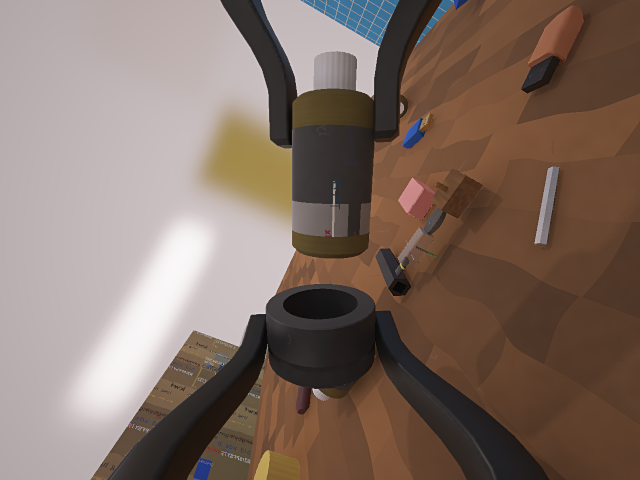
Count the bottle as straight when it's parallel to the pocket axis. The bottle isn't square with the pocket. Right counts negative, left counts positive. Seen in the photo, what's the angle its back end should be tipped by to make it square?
3°
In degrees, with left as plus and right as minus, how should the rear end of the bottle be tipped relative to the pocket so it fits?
+3°
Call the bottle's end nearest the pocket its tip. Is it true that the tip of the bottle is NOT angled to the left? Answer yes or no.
no
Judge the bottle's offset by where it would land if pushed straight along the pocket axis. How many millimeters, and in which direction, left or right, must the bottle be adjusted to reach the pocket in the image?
4.2 mm, left
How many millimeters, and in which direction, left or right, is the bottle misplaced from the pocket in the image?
4.2 mm, right
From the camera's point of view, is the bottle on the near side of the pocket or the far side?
The near side.
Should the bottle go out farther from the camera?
Yes
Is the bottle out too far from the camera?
No
